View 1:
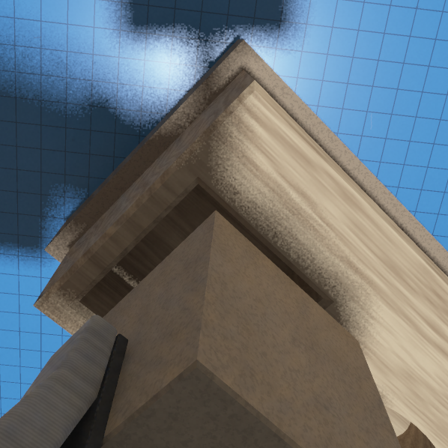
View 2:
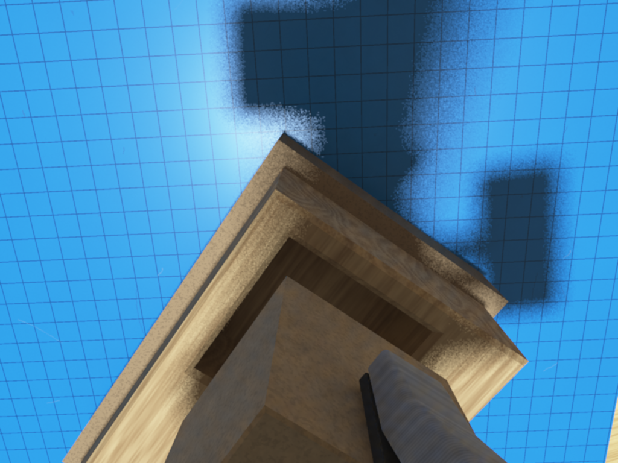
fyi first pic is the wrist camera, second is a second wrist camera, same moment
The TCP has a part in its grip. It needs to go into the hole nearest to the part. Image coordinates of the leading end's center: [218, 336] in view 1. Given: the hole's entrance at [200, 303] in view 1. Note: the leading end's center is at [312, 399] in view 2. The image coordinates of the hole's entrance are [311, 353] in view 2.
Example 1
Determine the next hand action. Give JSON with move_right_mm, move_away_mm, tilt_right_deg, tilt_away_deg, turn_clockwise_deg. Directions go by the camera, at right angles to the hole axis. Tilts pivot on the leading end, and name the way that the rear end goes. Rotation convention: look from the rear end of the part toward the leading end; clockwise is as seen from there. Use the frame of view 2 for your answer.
{"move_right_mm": -0.2, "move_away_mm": -5.1, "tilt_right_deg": 0, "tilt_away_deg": 4, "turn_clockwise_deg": 1}
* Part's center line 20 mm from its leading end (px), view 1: [215, 391]
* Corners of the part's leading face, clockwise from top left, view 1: [87, 334], [216, 212], [354, 339], [220, 441]
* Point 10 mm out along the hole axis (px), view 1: [200, 323]
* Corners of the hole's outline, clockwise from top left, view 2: [288, 238], [434, 335], [330, 451], [192, 371]
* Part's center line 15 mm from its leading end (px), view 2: [312, 436]
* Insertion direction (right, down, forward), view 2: [0.00, -0.30, 0.96]
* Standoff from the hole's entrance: 15.2 mm
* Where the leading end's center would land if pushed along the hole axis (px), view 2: [312, 367]
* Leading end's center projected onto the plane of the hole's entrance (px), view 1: [217, 305]
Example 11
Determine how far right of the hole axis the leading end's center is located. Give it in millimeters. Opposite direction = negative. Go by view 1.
5.1
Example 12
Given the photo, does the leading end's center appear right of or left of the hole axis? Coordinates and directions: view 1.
Right
